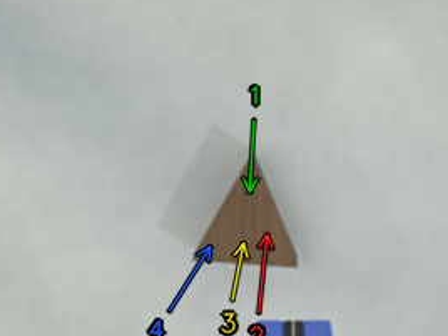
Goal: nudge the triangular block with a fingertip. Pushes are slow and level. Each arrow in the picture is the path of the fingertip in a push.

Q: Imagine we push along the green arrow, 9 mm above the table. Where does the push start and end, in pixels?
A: From (254, 119) to (249, 191)

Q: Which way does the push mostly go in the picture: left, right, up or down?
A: down

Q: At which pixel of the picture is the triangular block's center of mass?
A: (247, 224)

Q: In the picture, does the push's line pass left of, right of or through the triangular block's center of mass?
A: Through it

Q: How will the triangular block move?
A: It slides along with almost no turn.
